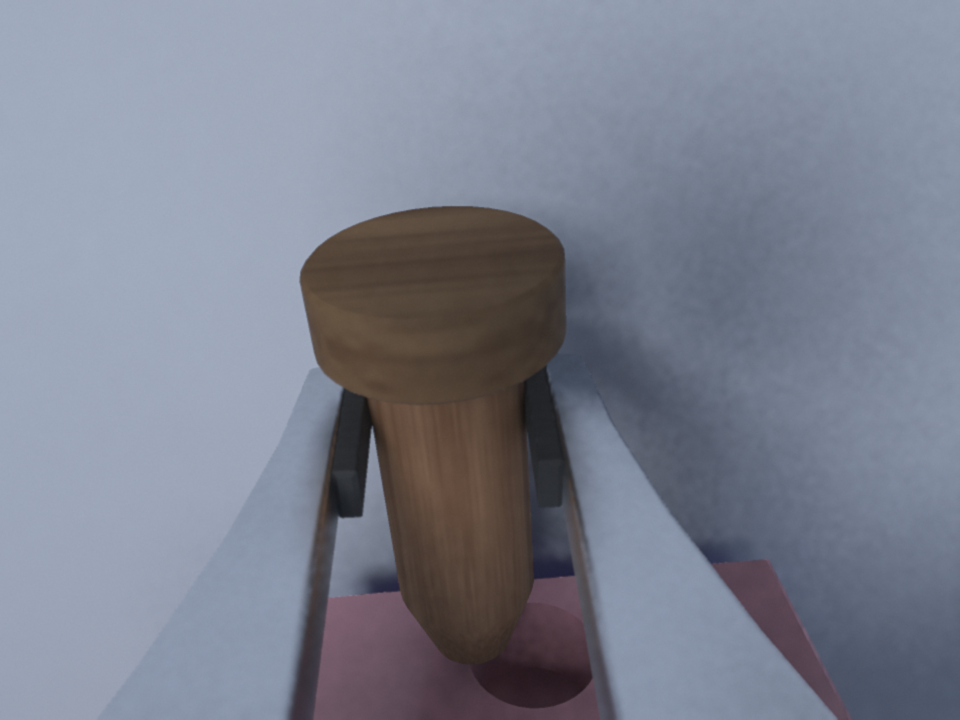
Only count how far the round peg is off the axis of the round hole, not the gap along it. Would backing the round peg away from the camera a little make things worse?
Yes
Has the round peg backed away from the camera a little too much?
Yes
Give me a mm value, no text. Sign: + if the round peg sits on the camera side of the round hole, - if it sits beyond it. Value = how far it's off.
-1.3
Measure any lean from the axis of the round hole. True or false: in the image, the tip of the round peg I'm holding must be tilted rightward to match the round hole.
False
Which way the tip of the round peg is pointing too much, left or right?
It points too much to the right.
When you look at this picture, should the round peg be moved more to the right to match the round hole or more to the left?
right
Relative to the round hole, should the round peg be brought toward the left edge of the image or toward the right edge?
It should be brought toward the right edge.
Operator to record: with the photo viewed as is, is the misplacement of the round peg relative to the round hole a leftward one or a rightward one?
Leftward
